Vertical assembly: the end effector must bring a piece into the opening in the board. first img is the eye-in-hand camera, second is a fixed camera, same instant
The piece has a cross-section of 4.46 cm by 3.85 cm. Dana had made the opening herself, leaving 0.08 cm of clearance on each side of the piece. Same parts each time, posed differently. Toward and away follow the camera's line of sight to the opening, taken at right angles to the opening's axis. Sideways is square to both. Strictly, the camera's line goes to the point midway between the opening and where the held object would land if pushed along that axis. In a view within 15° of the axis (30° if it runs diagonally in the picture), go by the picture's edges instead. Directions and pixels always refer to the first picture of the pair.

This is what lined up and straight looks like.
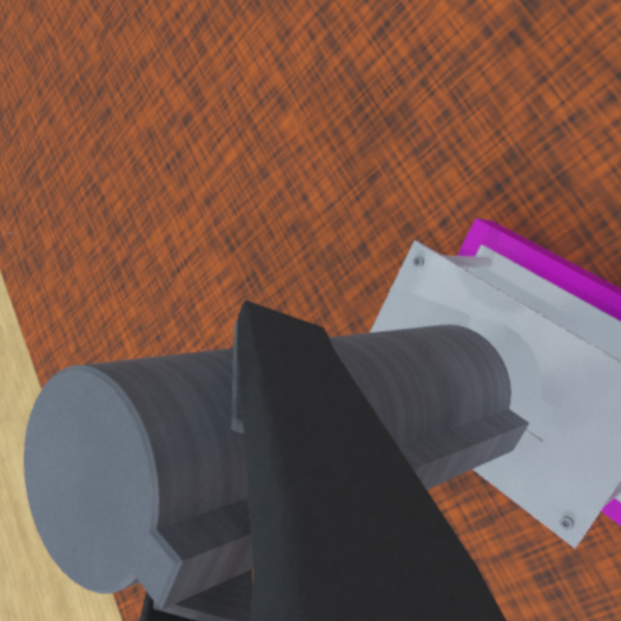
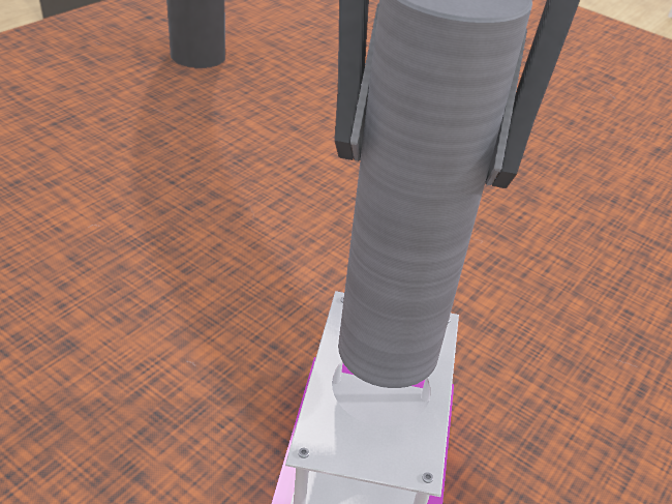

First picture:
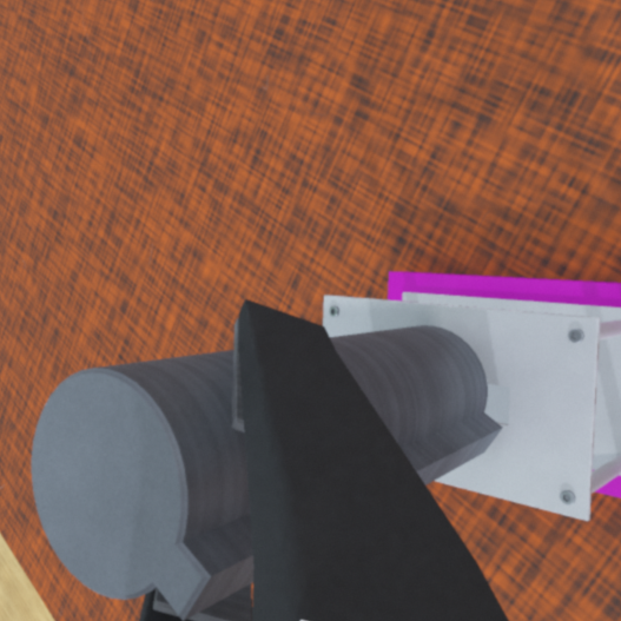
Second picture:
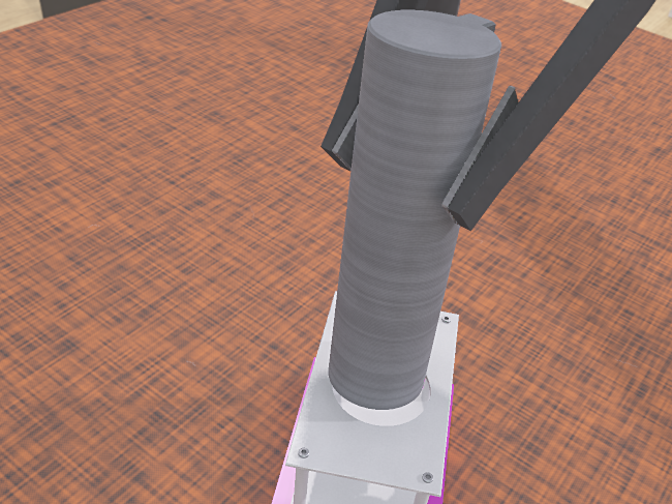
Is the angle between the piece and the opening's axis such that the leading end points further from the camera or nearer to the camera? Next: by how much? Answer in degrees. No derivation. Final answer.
5° further
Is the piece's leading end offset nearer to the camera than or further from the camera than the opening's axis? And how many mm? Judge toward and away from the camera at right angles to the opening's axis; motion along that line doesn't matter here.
2 mm nearer
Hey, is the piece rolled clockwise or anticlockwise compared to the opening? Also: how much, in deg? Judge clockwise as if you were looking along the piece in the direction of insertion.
31° clockwise
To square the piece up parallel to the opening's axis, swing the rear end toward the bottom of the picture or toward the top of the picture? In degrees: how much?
2° up
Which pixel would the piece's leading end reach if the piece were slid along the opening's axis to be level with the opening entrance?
(434, 384)
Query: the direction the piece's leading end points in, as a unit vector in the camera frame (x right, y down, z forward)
[0.60, 0.00, 0.80]

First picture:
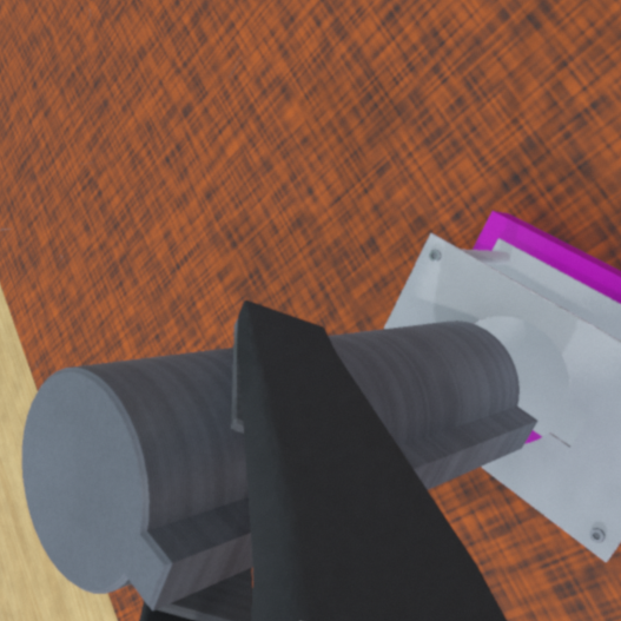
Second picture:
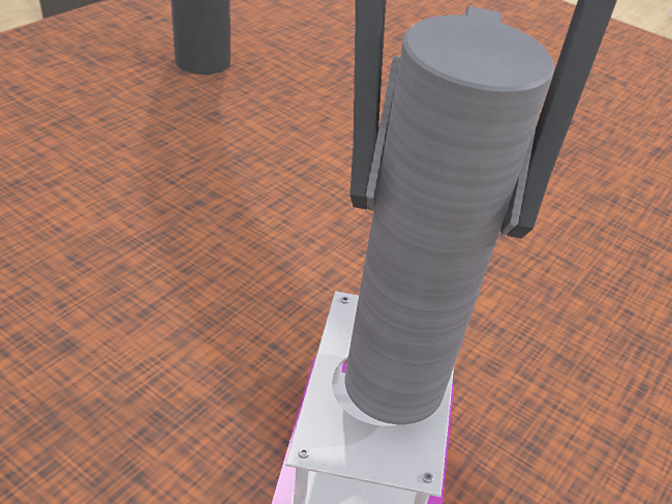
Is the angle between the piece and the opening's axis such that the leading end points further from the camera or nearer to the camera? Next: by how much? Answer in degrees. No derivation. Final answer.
2° nearer
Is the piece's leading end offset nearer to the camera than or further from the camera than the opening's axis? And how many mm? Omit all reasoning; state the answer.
9 mm further
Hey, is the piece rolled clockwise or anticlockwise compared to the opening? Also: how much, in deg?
0°
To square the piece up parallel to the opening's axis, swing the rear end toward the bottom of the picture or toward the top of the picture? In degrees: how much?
0°
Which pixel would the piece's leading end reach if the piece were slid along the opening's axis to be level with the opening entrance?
(475, 379)
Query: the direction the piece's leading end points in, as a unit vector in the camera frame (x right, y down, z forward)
[0.69, -0.02, 0.73]

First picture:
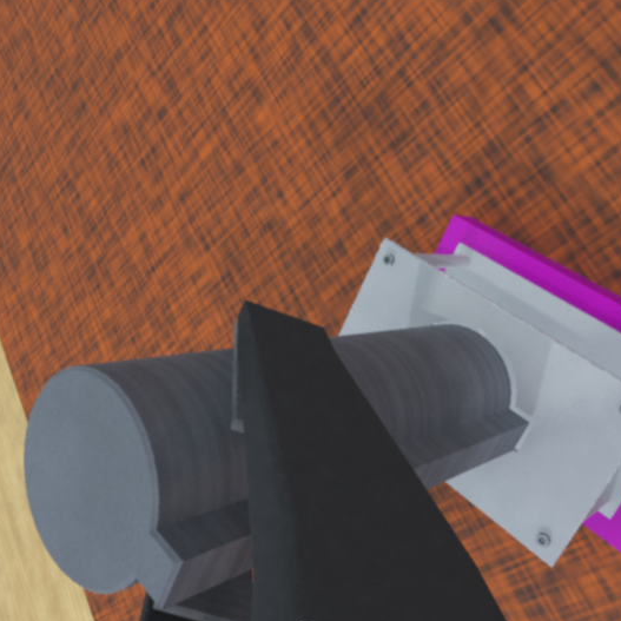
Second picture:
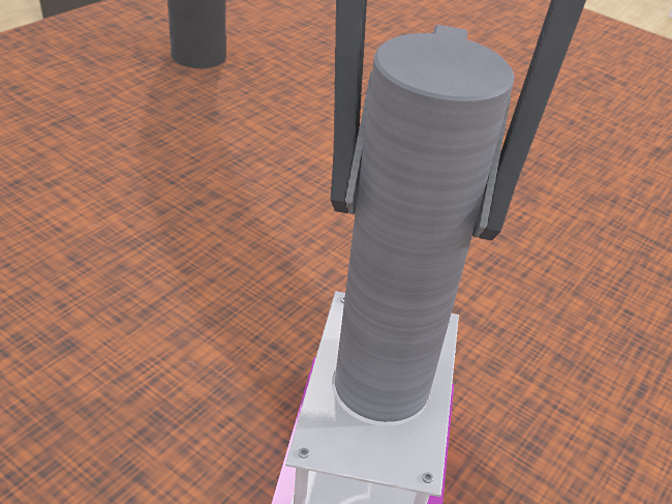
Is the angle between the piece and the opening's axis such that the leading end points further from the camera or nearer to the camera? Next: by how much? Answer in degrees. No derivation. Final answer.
0°
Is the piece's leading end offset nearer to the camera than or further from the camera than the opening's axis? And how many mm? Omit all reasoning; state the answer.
0 mm
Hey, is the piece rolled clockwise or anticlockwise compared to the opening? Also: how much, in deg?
0°
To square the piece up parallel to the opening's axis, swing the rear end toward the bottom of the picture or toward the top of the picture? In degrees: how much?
0°
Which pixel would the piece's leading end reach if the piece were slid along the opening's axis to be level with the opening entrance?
(452, 385)
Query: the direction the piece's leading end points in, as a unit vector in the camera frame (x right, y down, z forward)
[0.66, -0.01, 0.75]

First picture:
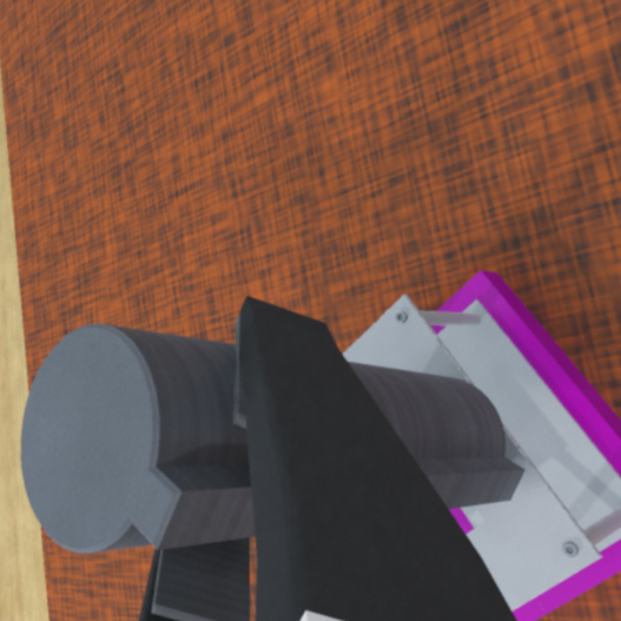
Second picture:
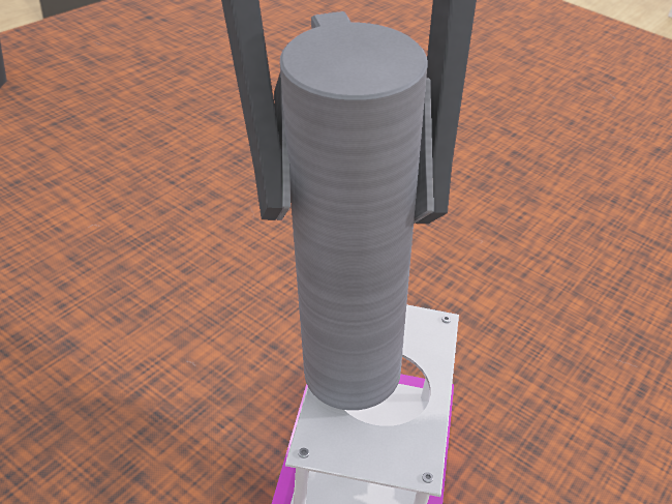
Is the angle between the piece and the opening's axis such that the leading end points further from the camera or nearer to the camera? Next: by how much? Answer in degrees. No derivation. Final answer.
3° further
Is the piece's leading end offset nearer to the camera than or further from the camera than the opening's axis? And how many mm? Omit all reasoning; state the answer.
12 mm nearer
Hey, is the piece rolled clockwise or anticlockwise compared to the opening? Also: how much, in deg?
27° anticlockwise
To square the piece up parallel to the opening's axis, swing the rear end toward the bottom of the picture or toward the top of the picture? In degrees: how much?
6° down
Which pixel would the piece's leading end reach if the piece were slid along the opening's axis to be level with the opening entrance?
(451, 438)
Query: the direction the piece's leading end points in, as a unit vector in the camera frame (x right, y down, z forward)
[0.65, 0.17, 0.74]
